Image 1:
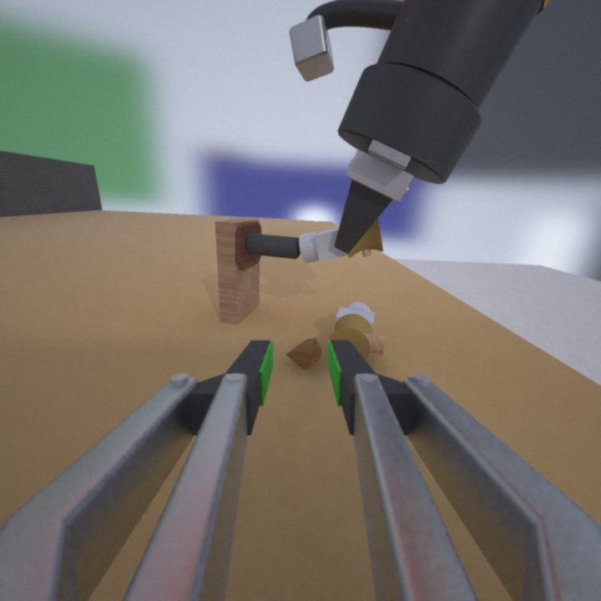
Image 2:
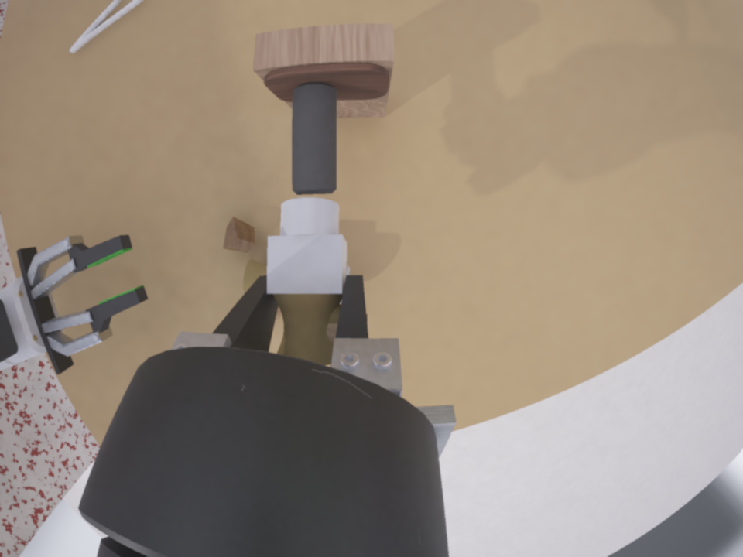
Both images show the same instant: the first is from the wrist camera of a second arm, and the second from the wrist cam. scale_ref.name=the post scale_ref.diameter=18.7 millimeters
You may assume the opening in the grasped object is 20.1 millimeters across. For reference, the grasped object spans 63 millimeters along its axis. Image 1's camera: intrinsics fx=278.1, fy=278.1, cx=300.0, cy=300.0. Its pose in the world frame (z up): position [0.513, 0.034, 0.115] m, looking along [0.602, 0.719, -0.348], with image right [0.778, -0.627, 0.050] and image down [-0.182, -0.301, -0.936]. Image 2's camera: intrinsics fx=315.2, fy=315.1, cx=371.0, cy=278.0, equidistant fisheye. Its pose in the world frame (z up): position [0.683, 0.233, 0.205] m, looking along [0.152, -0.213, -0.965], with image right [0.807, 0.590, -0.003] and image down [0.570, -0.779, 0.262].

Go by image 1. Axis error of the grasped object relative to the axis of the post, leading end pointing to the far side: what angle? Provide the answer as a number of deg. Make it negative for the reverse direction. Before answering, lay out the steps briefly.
If it were straight, the grasped object would be seen about 77° from end-on
It's seen about 74° from end-on
Its tail end leans 77 - 74 = 3° to the near side, so its leading end points to the far side
So: +3

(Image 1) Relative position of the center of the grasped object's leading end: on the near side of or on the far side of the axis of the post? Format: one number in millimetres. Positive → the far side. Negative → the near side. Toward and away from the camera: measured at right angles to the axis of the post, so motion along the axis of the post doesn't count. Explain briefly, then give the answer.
Image 1: leading end at (303, 249), post at (299, 248)
Image 2: leading end at (310, 205), post at (314, 194)
Let g be the gap along the axis, d the offset away from image 1's camera, and s the offset downward in image 1
s ≈ 0.1 mm
In image 1 it looks 4.0 mm out along the axis: 0.97 g + 0.25 d = 4.0
In image 2 it looks -1.9 mm across the axis (right is positive): 1.0 d = -1.9
Solving: g = 4.6 mm, d = -1.9 mm
So: -1.9

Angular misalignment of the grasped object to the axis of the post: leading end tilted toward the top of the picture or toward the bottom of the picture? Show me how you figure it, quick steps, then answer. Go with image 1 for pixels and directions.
Leading end at (303, 249)
50 mm back along its center line: (363, 236)
If it were straight, that would be at (363, 255)
The difference has a component of 18.3 px toward the top of the picture
At about 1.28 px/mm, that's 18.3 / 1.28 = 14.3 mm
Its tail end leans asin(14.3 / 50) = 17° that way, so its leading end points toward the bottom of the picture
So: down

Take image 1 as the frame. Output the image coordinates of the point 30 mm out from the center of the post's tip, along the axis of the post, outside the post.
(333, 251)

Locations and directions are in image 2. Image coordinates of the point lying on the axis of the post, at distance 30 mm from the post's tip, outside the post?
(316, 264)

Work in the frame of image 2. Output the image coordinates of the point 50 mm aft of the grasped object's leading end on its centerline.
(309, 326)

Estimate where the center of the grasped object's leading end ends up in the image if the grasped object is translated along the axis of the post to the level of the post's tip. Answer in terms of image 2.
(310, 194)

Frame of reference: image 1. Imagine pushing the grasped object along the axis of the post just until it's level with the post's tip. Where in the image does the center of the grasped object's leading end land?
(298, 248)

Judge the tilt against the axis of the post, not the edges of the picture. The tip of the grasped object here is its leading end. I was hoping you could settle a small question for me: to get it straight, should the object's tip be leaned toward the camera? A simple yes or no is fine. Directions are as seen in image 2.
Yes

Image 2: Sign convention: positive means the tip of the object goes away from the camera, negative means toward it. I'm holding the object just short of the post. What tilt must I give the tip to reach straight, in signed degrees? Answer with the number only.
-17
